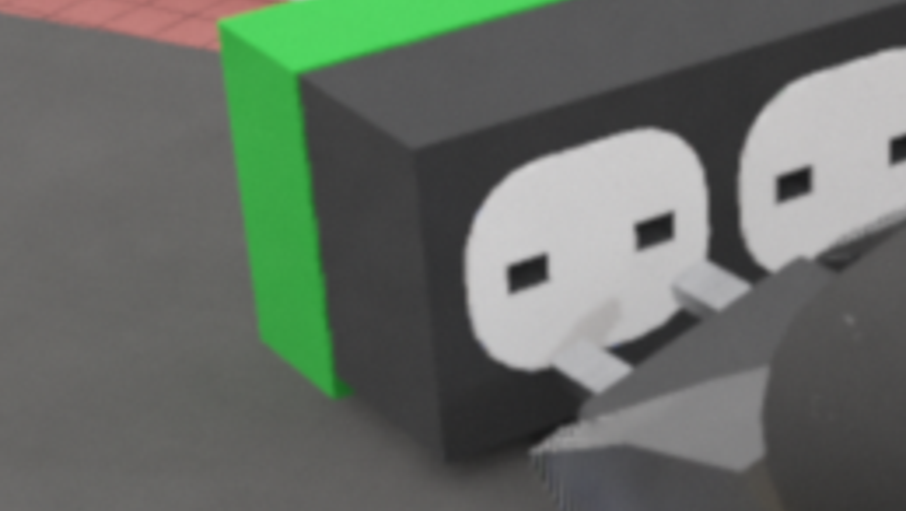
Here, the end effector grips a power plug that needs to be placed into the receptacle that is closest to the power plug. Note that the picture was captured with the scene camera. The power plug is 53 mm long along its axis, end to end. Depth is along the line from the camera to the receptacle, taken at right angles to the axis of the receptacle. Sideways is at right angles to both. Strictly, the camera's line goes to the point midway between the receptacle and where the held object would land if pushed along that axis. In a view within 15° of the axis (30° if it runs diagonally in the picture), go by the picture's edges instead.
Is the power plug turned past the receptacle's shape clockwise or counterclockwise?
counterclockwise

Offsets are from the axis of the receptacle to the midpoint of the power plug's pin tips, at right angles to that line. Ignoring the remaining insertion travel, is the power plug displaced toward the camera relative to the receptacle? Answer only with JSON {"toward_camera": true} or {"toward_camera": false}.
{"toward_camera": false}

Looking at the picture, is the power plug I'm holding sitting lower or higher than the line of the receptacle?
lower

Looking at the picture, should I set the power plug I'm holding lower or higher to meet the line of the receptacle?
higher
